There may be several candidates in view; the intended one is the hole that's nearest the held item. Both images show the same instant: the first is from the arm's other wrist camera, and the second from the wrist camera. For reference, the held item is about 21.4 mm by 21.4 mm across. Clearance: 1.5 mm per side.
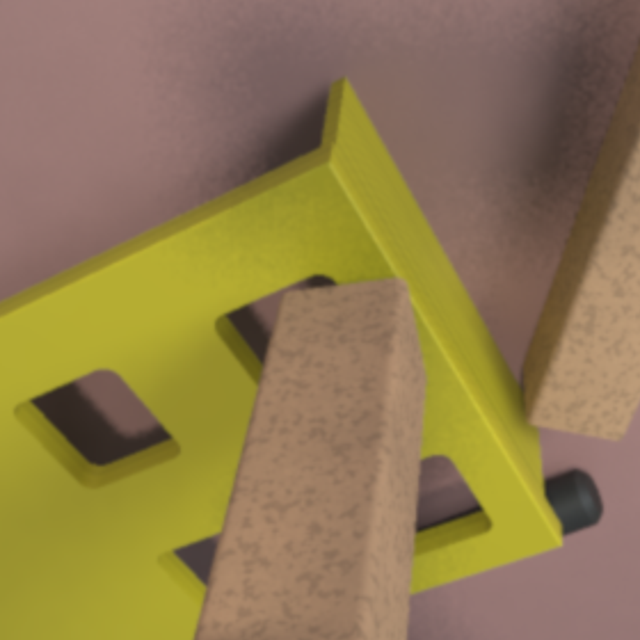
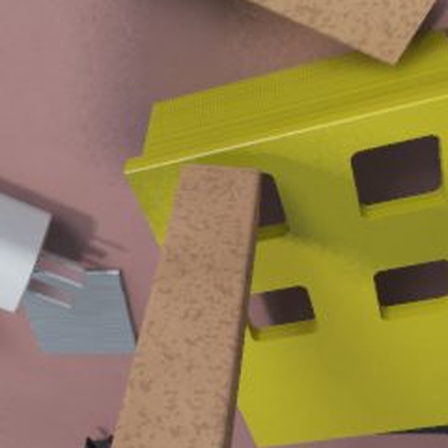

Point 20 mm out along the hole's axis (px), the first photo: [292, 418]
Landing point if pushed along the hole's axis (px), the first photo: [357, 311]
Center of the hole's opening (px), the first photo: [302, 346]

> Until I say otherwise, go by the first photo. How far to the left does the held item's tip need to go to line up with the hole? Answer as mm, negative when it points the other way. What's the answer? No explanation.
9

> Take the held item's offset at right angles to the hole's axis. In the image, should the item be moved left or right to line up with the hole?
Left

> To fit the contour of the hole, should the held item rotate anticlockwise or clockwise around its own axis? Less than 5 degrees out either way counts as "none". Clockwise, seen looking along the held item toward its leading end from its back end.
Anticlockwise

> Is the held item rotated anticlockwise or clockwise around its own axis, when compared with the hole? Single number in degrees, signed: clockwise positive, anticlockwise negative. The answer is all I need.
17
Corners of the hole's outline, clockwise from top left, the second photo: [190, 189], [272, 170], [291, 235], [215, 250]

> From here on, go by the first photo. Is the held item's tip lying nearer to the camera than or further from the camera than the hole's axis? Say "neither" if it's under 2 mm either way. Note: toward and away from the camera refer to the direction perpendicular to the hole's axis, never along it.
Nearer

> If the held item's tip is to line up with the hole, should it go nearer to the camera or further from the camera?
Further
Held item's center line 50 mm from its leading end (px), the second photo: [196, 333]
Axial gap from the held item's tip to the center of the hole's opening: 8 mm

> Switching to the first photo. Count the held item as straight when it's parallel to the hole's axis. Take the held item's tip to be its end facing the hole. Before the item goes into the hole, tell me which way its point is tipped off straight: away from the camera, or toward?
Away
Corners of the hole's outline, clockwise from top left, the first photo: [207, 321], [327, 268], [394, 371], [280, 416]
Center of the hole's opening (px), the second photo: [242, 212]
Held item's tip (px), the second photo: [221, 198]
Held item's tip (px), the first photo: [355, 340]
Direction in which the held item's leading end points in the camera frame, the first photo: [0.05, -0.67, 0.74]
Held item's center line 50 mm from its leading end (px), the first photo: [323, 538]
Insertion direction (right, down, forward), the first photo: [0.02, -0.72, 0.69]
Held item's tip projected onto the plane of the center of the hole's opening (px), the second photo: [223, 180]
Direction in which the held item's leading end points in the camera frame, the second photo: [0.11, -0.76, 0.64]

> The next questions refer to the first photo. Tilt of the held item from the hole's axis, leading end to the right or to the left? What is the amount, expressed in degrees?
Right, 2 degrees

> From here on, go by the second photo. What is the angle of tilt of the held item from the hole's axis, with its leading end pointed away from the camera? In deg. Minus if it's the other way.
-1

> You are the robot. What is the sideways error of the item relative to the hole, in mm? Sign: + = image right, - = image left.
-6 mm

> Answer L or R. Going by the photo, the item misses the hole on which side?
L
